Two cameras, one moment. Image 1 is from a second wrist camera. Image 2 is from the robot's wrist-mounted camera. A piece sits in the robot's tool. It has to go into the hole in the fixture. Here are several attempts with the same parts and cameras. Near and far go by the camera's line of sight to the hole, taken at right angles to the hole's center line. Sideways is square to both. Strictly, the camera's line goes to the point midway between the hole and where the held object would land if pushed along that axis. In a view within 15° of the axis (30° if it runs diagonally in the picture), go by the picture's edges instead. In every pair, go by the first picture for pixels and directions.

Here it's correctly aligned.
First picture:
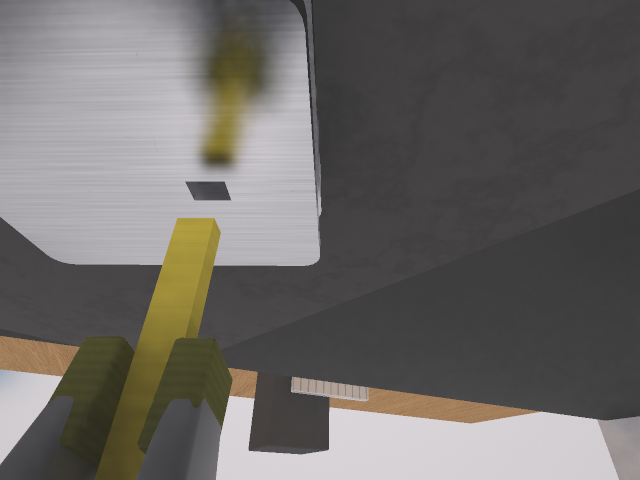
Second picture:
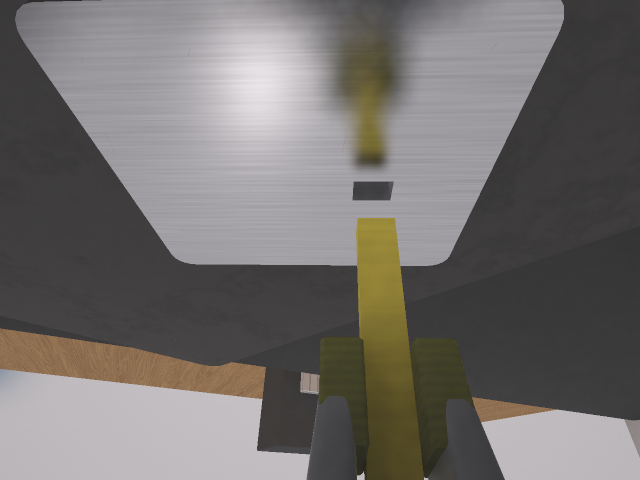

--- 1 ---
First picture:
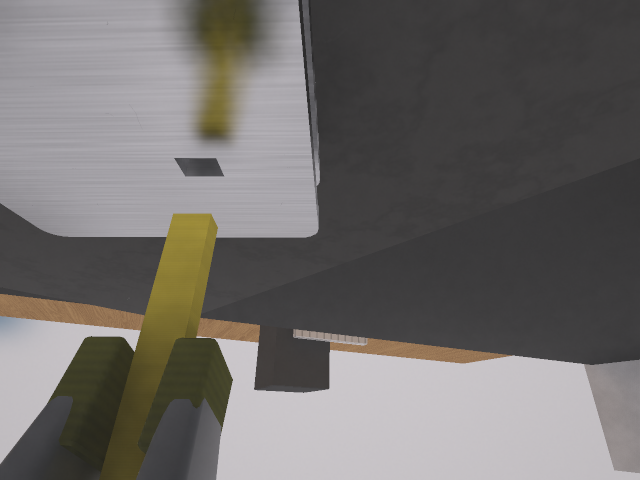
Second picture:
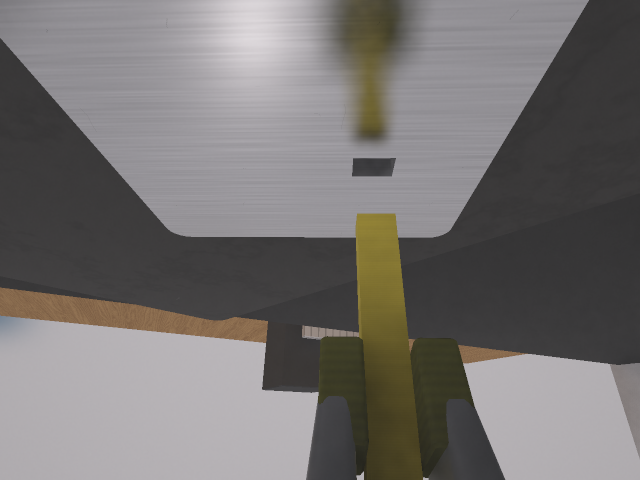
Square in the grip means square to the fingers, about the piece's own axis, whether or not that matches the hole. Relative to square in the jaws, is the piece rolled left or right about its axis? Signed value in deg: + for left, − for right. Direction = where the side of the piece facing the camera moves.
-0.8
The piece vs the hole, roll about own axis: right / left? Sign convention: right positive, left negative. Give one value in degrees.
0.8
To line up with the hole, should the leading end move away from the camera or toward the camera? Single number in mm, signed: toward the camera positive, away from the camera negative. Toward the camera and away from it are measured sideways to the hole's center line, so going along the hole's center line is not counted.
3.0
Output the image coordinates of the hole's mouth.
(200, 167)
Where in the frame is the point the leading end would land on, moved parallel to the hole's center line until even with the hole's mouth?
(205, 175)
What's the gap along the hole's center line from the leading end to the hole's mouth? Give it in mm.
12.7 mm

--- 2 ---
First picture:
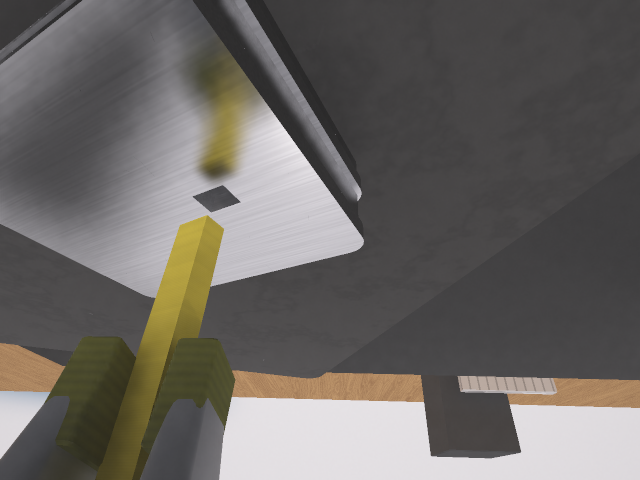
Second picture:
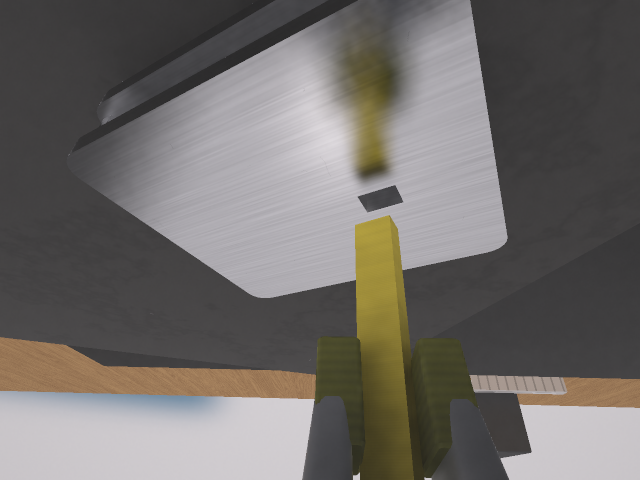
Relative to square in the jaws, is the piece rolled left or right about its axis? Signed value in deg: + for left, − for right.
26.7
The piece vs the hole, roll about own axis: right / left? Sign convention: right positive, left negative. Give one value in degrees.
-1.4
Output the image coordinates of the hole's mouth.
(216, 199)
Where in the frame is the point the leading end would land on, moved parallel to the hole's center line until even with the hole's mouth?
(209, 198)
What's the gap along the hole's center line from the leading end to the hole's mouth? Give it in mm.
9.1 mm

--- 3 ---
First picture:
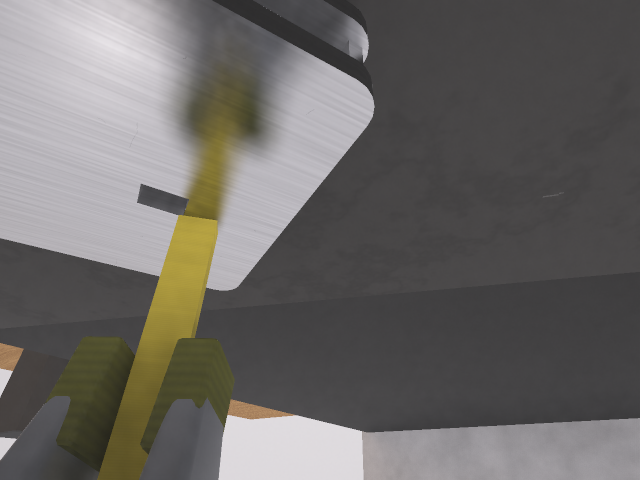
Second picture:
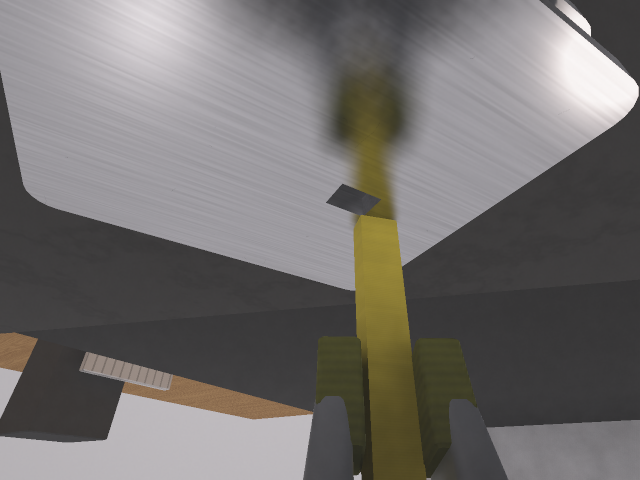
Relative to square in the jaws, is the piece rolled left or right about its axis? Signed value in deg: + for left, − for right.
-14.6
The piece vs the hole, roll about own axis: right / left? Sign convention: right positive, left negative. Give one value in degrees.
-16.0
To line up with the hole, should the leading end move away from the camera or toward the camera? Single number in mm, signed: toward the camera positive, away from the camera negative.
4.9
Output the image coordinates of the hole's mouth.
(162, 201)
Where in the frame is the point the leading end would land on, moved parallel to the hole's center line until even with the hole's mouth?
(199, 224)
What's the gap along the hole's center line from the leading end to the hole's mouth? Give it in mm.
0.2 mm
